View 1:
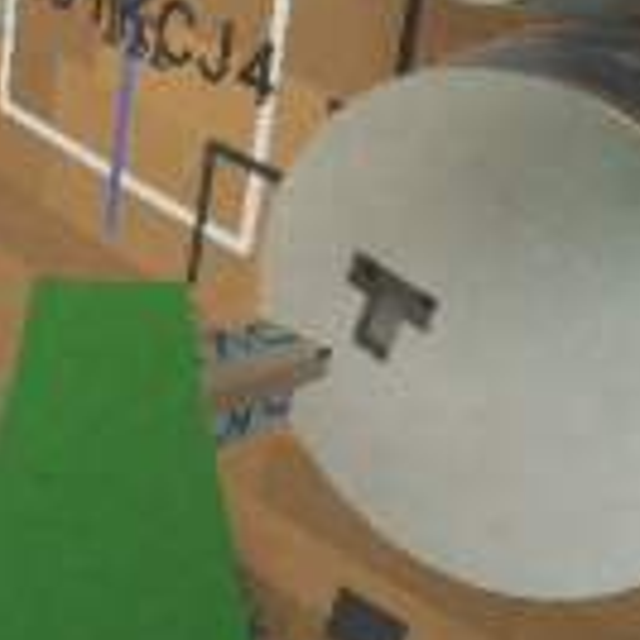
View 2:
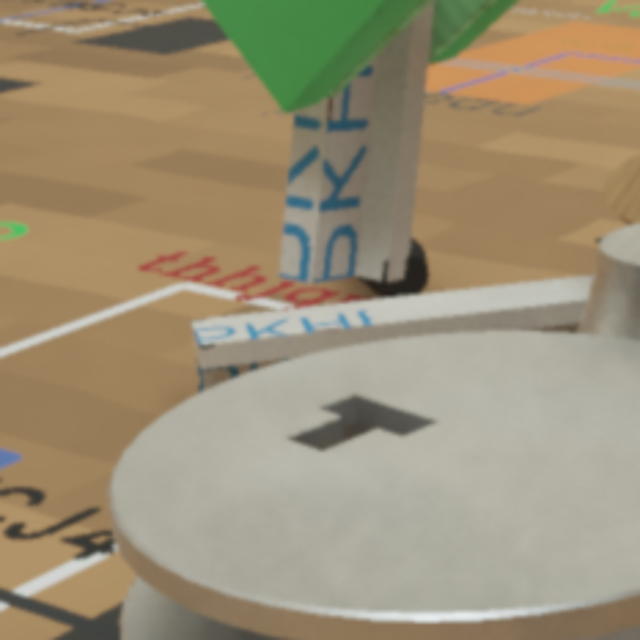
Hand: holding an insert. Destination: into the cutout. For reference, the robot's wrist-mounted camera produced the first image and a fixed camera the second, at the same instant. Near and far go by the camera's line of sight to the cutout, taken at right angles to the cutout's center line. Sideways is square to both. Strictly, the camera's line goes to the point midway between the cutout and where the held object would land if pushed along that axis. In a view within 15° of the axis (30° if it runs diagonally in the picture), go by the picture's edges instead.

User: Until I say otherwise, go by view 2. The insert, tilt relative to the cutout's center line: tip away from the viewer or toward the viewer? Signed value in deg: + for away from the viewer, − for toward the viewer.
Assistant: -7
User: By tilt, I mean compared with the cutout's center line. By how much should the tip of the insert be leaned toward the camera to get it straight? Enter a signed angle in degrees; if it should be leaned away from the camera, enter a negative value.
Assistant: -7°
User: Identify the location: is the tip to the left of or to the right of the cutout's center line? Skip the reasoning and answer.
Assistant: left
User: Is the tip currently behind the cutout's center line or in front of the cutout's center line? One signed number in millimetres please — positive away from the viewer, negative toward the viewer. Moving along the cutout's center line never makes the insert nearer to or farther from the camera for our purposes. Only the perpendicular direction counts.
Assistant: -1
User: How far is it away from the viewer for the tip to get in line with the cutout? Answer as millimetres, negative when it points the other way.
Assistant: 1
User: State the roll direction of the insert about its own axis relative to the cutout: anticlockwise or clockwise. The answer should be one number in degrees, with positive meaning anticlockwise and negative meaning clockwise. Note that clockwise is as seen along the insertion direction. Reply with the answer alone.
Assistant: 12
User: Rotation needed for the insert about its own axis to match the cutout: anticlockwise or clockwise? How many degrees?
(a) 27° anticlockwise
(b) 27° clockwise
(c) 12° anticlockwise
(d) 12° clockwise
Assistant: d
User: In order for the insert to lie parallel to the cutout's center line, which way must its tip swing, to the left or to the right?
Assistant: right
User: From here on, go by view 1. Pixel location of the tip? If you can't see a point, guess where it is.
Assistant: (282, 374)
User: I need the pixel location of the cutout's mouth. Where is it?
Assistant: (381, 315)
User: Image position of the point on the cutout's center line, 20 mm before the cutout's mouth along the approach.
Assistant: (273, 372)
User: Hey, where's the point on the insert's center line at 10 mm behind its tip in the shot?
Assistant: (226, 393)
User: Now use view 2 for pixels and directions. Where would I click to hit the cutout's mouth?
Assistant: (351, 424)
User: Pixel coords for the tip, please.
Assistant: (329, 274)
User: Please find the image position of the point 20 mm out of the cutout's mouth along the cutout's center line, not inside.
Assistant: (342, 249)
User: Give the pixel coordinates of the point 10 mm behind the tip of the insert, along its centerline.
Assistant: (338, 181)
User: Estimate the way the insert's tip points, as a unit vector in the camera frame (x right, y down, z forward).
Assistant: [-0.12, 0.99, 0.11]
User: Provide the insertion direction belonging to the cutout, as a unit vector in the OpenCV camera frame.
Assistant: [0.00, 0.97, 0.25]
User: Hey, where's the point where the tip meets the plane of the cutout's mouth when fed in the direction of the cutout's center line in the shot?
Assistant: (337, 429)
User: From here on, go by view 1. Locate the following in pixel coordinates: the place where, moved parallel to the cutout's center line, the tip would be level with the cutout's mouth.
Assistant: (376, 324)
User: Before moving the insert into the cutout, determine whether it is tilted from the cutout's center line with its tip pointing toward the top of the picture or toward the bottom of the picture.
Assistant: down
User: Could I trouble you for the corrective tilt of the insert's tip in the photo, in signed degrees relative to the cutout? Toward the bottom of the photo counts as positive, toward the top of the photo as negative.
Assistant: -5°
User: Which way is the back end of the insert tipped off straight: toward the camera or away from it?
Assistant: The back end is tipped toward the camera.
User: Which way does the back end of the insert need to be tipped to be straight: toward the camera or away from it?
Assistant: The back end needs to be tipped away from the camera.
